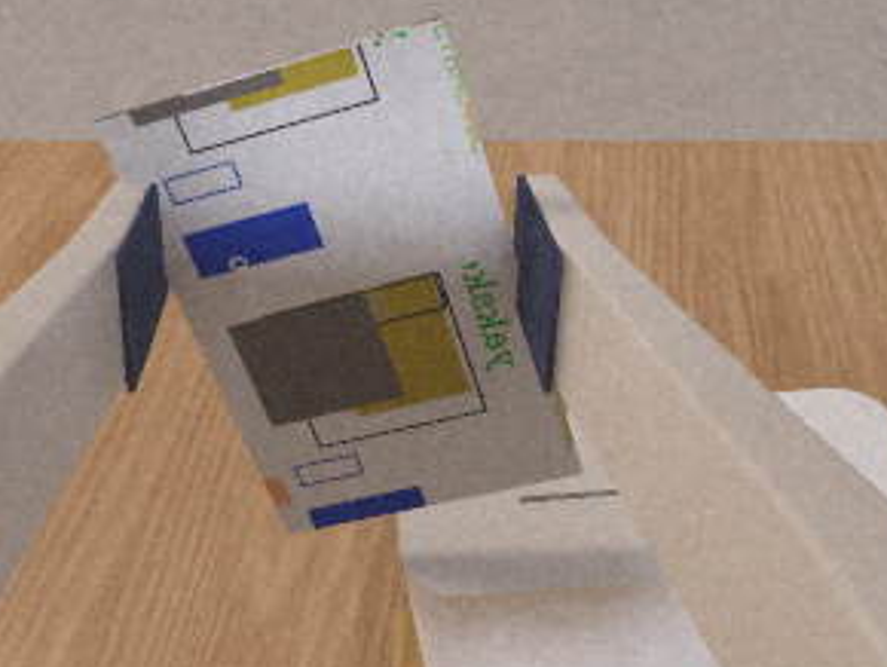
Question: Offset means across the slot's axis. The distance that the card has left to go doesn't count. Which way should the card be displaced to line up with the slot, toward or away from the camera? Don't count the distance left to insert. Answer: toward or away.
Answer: away
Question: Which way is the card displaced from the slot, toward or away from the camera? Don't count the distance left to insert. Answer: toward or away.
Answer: toward
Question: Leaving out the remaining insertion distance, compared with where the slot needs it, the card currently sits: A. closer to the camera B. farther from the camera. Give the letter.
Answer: A
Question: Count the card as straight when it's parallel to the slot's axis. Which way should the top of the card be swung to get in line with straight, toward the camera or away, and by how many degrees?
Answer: Toward the camera, 10°
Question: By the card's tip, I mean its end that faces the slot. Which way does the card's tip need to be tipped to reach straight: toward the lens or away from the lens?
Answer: Away from the lens, by 10°.
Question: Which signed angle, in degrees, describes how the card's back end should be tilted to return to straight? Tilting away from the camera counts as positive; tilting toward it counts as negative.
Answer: -10°
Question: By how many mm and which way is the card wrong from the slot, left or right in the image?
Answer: 41.8 mm left
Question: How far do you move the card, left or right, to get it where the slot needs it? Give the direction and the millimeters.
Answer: 41.8 mm right
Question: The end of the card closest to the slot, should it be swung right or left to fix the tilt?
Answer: It should be swung left.
